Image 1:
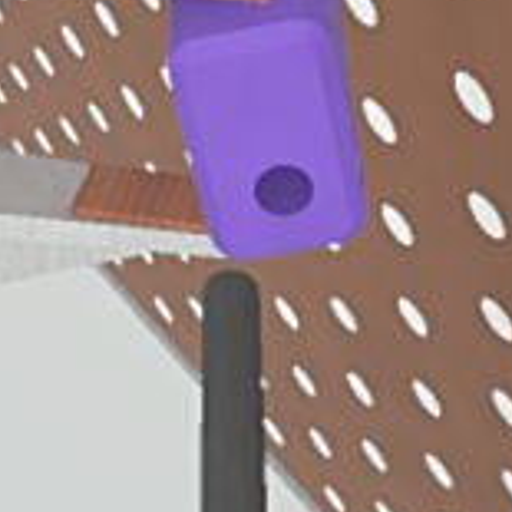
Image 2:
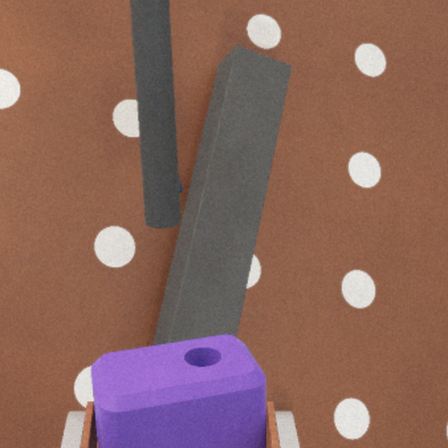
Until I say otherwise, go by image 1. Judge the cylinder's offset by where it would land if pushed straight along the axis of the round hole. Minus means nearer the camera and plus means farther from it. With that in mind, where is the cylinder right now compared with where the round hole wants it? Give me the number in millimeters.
-5.9 mm
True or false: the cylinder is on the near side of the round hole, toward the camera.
True
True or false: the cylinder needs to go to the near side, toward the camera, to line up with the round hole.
False
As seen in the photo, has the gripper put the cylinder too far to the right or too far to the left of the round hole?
It has put it too far to the left.
